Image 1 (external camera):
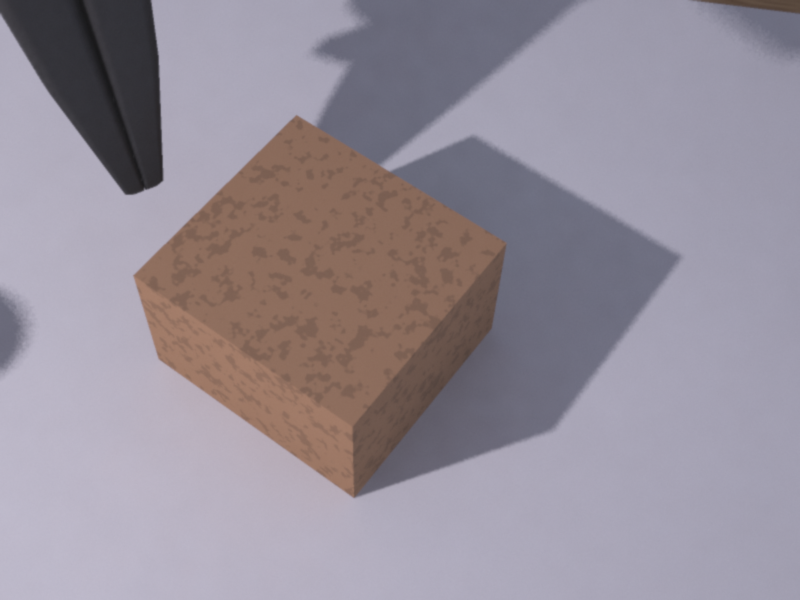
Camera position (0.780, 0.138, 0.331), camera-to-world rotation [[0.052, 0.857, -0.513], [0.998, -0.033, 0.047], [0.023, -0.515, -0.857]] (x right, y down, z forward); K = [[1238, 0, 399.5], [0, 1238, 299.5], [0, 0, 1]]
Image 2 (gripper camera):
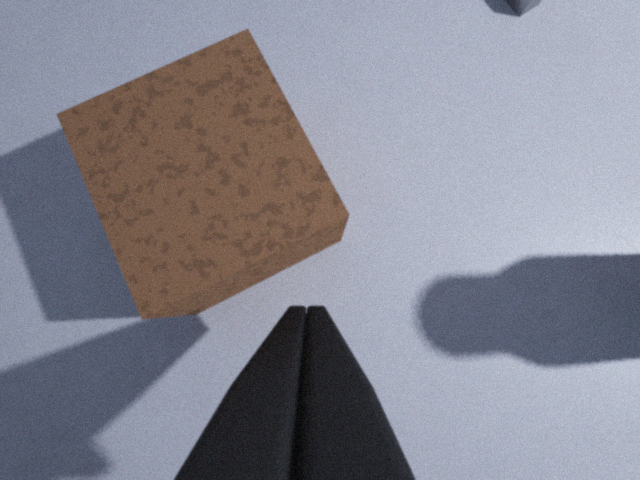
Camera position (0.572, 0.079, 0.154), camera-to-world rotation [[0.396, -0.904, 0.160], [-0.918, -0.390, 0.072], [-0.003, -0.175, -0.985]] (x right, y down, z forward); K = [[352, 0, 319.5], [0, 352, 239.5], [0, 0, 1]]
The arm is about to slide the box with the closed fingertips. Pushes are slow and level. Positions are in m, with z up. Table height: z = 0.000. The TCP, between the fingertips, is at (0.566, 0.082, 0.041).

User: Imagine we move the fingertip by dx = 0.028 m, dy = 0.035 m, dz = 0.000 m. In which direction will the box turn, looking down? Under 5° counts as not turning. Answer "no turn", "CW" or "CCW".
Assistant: CCW

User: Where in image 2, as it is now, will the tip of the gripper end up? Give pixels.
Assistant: (246, 195)

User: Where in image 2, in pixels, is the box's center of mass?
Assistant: (219, 186)
